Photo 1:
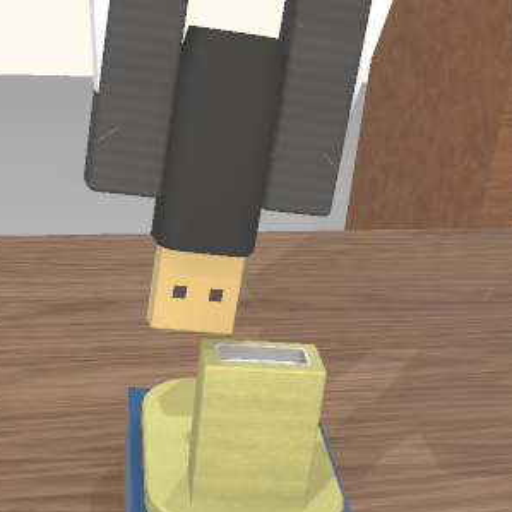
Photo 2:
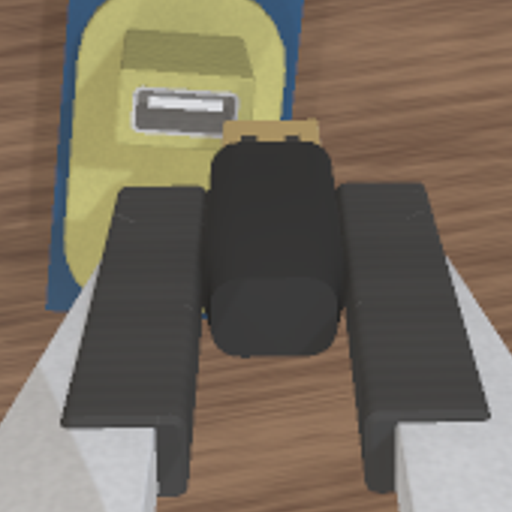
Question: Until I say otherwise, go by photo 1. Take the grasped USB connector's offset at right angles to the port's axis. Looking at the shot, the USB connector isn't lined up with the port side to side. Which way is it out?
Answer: Left
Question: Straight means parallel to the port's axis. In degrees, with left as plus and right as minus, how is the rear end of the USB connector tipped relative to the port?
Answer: -3.2°
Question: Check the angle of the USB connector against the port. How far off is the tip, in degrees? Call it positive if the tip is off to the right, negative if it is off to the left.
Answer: -3.2°
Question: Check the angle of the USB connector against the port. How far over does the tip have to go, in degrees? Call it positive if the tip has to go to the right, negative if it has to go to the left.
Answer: +3.2°
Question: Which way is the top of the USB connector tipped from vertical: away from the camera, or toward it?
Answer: away
